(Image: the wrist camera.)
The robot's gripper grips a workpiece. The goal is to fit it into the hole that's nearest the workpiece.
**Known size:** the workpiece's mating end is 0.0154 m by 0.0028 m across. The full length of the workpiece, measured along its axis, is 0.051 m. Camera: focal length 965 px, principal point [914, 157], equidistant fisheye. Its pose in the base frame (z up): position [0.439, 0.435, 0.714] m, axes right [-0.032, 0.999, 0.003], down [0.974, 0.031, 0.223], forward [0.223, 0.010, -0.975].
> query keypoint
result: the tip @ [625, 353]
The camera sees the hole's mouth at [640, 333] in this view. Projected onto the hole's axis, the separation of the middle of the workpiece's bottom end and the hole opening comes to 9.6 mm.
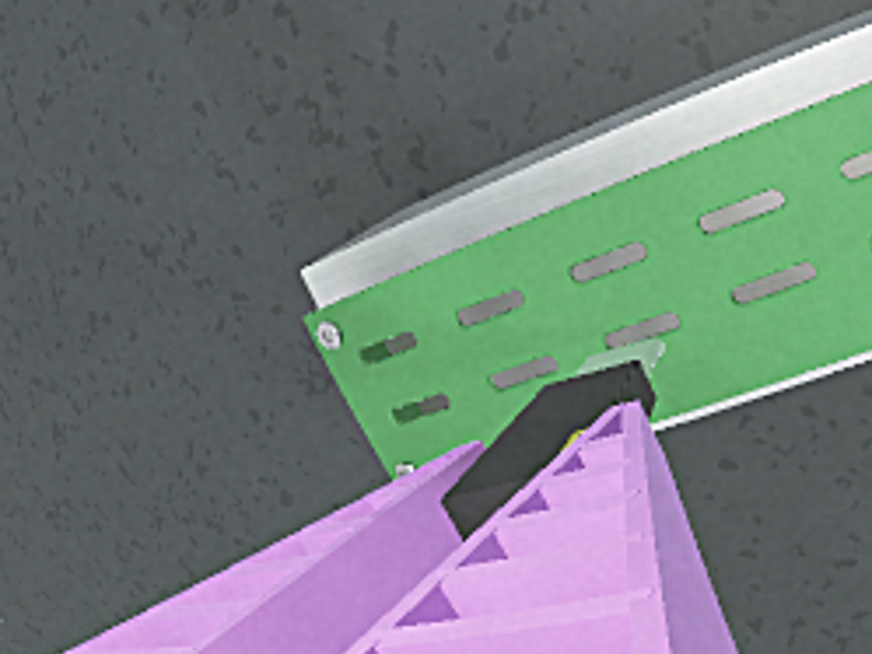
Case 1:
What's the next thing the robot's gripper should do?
Twist the workpiece 3 degrees counterclockwise, as seen from its tail end. Then guide it straight in.

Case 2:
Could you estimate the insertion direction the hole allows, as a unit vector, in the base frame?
[0.00, 0.00, -1.00]

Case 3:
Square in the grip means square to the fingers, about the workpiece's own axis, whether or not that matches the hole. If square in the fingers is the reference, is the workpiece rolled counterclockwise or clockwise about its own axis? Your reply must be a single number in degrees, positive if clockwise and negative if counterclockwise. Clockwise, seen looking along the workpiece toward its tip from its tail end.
0

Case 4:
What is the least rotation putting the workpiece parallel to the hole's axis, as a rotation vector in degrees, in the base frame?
[0, 0, 0]

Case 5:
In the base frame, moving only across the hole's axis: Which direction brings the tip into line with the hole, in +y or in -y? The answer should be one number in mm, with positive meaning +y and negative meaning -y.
0.1

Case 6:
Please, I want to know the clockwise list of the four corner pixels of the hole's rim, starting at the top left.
[599, 337], [673, 311], [682, 328], [608, 354]

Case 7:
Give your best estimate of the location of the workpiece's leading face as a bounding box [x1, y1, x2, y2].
[587, 336, 664, 370]

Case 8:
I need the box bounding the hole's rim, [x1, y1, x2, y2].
[599, 311, 682, 354]

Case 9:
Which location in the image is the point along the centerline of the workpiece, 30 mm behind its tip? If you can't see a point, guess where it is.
[571, 435]

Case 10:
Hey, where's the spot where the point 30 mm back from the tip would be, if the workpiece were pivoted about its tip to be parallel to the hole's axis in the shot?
[571, 435]

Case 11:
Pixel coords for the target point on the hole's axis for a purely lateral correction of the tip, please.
[626, 354]

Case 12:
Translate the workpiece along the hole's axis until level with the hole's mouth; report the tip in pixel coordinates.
[639, 332]
